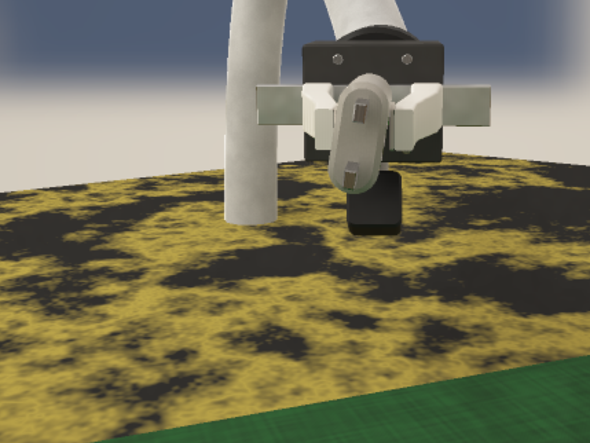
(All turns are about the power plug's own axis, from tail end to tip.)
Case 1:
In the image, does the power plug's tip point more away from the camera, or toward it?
Toward
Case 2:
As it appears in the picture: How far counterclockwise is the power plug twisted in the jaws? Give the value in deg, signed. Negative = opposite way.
-9
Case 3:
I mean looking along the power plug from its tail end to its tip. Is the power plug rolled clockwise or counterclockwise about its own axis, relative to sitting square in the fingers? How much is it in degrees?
Counterclockwise, 9°
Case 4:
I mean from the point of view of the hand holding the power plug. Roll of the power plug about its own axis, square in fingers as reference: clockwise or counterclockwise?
Counterclockwise
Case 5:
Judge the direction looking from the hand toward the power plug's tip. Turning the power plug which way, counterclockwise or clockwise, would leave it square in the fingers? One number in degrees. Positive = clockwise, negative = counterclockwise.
9
